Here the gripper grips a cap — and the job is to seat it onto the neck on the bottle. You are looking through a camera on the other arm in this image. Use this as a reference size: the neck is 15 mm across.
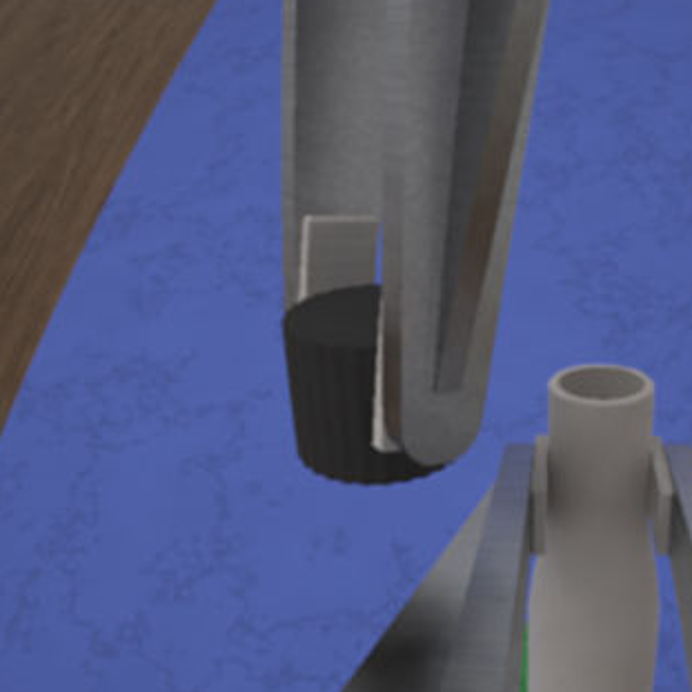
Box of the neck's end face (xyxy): [548, 363, 654, 403]
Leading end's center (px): (382, 441)
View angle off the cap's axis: 62°
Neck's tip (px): (601, 382)
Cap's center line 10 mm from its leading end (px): (375, 366)
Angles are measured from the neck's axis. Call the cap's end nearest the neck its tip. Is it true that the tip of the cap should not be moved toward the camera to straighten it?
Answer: No
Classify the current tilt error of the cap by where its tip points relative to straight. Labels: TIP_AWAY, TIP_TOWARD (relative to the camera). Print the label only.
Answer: TIP_AWAY
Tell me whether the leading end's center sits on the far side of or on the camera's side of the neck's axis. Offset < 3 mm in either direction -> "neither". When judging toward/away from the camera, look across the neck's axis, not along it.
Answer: Camera's side
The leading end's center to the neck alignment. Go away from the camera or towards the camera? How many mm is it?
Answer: 19.2 mm away
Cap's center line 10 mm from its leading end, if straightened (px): (376, 364)
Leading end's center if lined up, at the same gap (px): (601, 378)
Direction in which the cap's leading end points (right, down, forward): [0.01, 0.93, 0.36]
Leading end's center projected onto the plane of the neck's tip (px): (382, 446)
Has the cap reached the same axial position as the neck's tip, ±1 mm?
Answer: Yes
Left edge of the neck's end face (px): (548, 383)
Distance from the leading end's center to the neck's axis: 34.6 mm
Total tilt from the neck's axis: 3°
